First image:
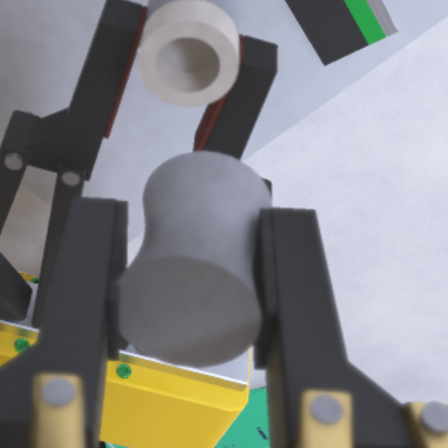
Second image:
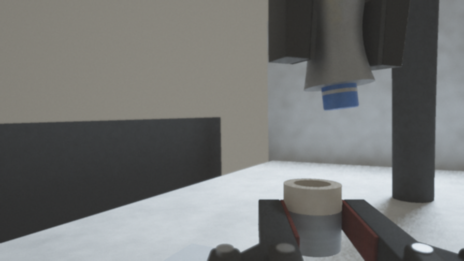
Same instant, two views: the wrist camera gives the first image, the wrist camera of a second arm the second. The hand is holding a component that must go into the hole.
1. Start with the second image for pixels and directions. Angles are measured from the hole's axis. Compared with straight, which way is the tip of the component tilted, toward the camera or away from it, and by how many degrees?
Toward the camera, 2°

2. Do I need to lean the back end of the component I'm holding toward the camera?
Yes.

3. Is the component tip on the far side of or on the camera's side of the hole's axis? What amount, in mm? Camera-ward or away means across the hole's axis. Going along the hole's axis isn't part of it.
3.9 mm to the camera's side

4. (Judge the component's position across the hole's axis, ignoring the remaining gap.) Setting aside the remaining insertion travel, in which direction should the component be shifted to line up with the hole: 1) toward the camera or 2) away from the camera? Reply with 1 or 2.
2

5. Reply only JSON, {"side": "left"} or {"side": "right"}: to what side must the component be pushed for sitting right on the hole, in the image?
{"side": "left"}

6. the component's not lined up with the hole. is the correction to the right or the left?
to the left

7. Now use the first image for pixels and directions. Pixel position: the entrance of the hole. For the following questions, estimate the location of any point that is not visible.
(187, 65)

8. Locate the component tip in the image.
(211, 181)

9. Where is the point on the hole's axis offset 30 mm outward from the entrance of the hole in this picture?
(179, 152)

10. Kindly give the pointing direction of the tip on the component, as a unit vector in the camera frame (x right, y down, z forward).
[0.20, -0.60, 0.77]

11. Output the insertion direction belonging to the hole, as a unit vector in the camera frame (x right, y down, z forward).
[0.11, -0.68, 0.73]

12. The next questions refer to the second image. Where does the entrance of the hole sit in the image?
(312, 183)

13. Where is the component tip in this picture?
(341, 108)

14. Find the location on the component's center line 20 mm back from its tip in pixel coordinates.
(334, 52)

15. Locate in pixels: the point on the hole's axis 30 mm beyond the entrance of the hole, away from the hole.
(313, 103)

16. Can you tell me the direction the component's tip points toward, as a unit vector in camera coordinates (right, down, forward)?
[0.11, 0.99, -0.01]

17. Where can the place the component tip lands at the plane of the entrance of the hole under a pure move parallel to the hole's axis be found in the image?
(340, 186)

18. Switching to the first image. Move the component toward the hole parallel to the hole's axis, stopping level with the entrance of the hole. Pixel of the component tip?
(215, 99)

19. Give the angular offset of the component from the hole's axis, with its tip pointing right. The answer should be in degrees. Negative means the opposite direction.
5
